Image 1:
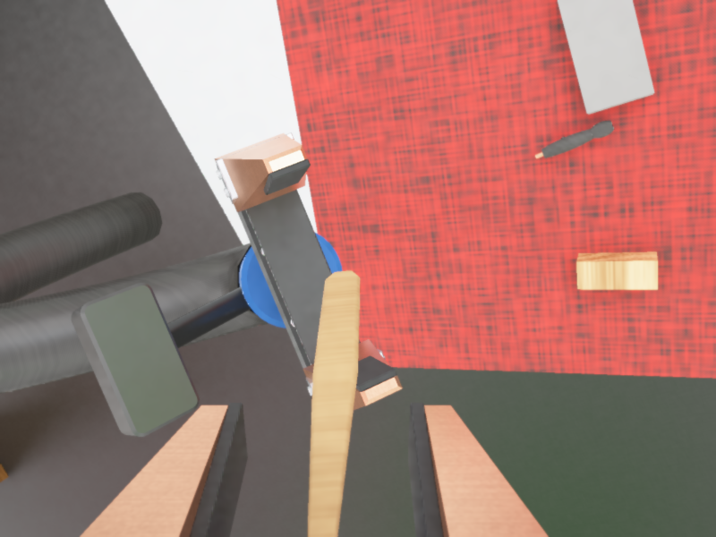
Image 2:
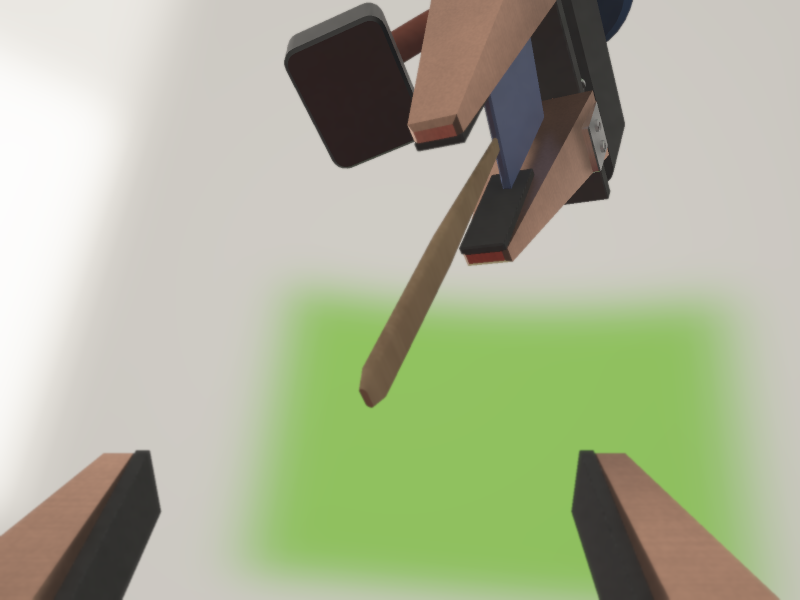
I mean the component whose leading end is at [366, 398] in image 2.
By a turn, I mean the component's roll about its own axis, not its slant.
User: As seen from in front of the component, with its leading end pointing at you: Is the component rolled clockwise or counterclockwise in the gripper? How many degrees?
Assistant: Clockwise, 7°
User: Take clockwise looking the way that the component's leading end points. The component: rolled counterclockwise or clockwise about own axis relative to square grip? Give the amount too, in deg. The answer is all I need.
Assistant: Counterclockwise, 7°
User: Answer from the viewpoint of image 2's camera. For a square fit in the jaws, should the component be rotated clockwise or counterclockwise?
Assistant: Counterclockwise
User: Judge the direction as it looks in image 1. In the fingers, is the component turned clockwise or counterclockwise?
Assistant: Counterclockwise
